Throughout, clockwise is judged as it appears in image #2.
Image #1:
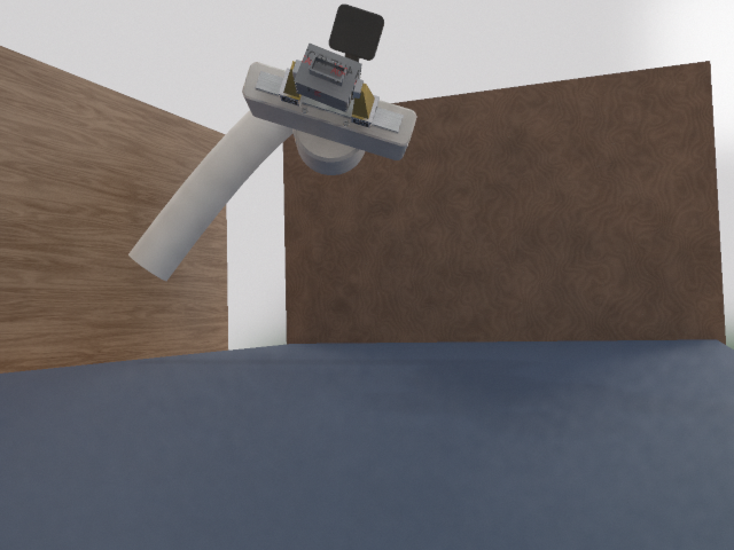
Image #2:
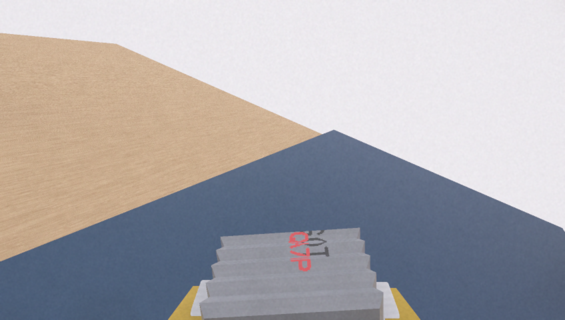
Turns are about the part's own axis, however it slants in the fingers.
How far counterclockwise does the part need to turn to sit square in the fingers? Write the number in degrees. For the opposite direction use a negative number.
-4

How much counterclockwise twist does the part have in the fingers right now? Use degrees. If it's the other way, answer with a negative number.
4
